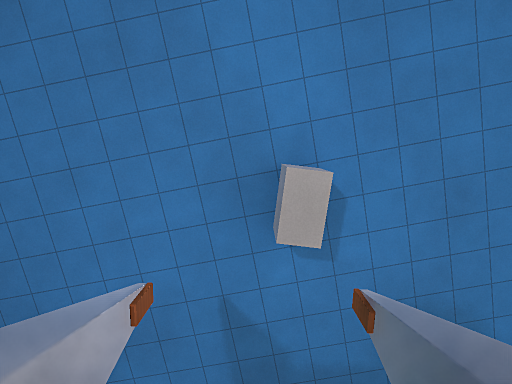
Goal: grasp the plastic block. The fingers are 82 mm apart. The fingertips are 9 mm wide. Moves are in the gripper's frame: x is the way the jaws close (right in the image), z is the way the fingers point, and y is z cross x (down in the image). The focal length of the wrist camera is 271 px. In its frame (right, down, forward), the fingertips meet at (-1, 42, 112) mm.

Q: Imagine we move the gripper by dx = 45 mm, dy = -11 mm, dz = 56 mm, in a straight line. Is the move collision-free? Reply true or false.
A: false

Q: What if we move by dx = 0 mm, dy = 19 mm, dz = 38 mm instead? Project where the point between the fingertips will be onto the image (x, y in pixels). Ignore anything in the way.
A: (253, 289)

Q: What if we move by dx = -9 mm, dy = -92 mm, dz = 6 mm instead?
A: (236, 61)
